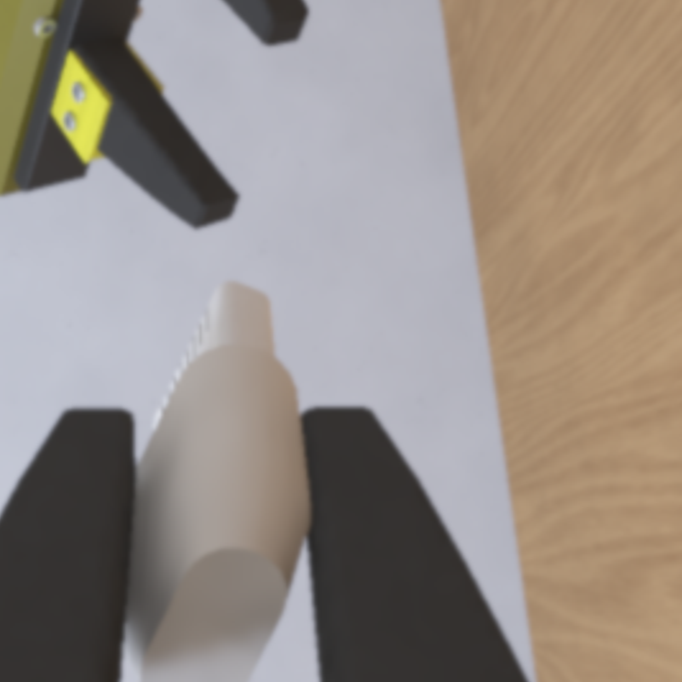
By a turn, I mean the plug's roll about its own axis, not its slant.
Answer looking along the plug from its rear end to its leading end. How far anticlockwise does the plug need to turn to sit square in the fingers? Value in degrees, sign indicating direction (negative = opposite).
24

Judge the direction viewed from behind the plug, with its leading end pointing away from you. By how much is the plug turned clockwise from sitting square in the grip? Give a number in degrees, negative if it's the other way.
24

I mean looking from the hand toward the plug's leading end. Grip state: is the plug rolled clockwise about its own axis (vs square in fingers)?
Yes

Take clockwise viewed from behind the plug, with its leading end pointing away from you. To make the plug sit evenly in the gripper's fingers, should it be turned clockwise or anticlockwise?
Anticlockwise
